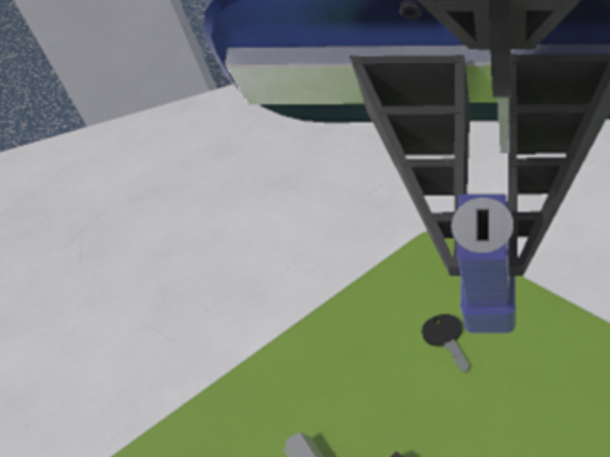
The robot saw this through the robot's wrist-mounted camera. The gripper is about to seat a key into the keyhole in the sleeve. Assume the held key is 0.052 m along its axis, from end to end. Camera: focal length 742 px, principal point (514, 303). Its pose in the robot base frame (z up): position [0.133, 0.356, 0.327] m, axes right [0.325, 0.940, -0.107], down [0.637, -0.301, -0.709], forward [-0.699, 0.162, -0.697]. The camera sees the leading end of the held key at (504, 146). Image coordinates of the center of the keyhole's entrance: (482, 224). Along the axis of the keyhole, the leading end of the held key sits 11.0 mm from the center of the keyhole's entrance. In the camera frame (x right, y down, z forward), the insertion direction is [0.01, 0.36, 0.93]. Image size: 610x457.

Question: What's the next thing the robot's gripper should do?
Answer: Tilt the key's back end 2° to the far side, pivoting on its tip. Shift the key 5.6 mm left and 11.4 mm to the near side. Then guide it straight in.
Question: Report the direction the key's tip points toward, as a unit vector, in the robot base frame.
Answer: [-0.45, 0.06, -0.89]
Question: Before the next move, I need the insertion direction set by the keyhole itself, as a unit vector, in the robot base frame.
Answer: [-0.42, 0.05, -0.91]
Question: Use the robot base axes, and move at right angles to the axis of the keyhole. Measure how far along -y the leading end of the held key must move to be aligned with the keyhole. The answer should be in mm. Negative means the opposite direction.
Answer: 8.5
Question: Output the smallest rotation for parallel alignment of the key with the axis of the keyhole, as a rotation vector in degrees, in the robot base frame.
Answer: [0, -2, 0]
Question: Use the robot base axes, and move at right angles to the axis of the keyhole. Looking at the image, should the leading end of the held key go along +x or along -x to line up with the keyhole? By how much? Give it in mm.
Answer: +x, 8.4 mm
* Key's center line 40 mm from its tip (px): (500, 4)
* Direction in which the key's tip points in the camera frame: [0.00, 0.33, 0.94]
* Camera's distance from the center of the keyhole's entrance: 15.5 cm
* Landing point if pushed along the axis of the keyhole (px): (505, 175)
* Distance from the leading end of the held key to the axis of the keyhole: 12.7 mm
